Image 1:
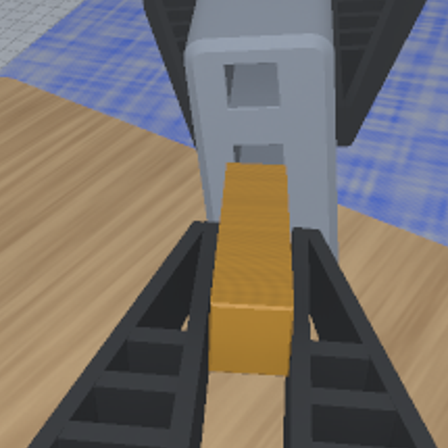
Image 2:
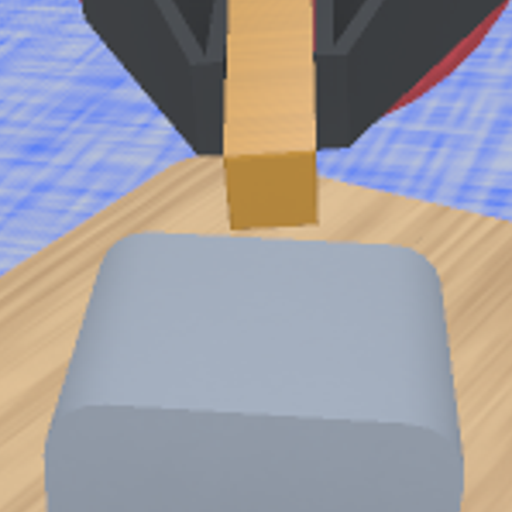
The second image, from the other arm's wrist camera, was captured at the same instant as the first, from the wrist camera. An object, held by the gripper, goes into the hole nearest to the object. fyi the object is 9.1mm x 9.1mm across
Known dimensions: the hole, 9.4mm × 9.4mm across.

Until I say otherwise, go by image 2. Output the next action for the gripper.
Swing the object's rear end 3° to the right and 14° further from the camera, pivoting on its tip. Roll it 6° anticlockwise, as seen from its rear end. Shift the object 2 mm to the right. Then guide it straight in.

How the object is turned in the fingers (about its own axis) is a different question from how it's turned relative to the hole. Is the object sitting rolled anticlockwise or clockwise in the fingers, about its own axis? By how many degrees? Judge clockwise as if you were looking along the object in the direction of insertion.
0°

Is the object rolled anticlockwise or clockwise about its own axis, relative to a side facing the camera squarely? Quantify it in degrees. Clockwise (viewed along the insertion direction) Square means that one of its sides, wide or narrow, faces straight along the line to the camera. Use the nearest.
3° clockwise

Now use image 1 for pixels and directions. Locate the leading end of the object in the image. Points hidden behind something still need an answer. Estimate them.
(255, 190)

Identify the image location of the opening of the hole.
(252, 86)

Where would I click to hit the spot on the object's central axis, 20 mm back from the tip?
(253, 255)

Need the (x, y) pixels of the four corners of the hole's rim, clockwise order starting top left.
(224, 65), (276, 63), (279, 107), (228, 108)

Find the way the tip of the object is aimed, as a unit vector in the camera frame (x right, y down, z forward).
[0.07, -0.37, 0.93]

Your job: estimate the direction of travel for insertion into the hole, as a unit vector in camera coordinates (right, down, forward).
[0.10, -0.59, 0.80]

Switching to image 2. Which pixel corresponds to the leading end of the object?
(271, 193)

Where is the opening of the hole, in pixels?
(282, 335)

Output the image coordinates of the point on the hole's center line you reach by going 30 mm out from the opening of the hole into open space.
(292, 190)

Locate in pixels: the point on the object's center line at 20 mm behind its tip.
(272, 78)

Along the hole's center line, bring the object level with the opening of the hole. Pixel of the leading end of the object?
(257, 336)

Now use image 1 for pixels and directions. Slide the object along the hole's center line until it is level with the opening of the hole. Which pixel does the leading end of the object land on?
(263, 87)
